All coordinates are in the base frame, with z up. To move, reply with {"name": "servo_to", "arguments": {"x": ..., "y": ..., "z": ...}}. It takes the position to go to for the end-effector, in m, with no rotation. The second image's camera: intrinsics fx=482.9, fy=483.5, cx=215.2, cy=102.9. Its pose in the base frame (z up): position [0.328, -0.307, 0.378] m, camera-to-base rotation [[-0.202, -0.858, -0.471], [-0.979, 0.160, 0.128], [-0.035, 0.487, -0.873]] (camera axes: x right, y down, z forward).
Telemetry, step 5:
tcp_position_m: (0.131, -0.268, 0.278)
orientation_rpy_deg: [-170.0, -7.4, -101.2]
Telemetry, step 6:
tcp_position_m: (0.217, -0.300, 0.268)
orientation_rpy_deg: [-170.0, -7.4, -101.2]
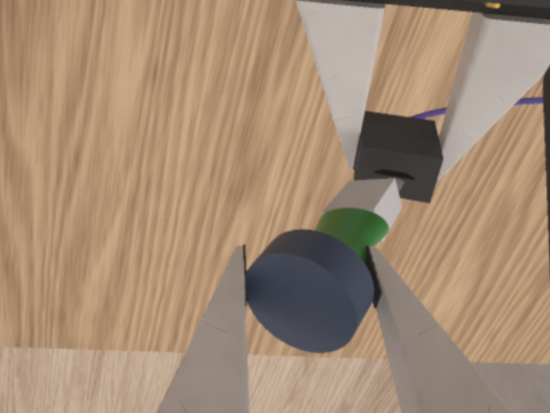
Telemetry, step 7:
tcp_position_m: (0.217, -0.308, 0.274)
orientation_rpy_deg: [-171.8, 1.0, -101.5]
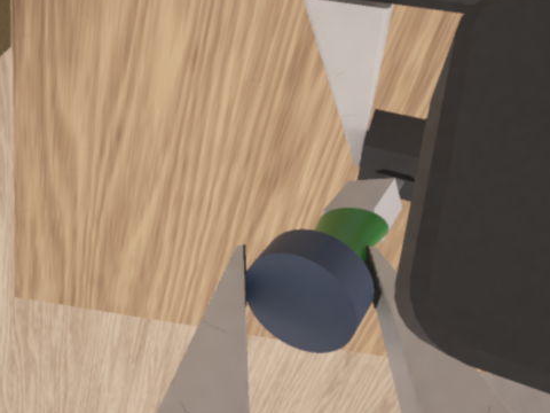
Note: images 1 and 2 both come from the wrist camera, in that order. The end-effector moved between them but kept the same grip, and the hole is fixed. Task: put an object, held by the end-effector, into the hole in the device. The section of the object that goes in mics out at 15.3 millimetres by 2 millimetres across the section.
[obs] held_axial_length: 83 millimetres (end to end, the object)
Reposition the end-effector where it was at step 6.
{"name": "servo_to", "arguments": {"x": 0.217, "y": -0.300, "z": 0.268}}
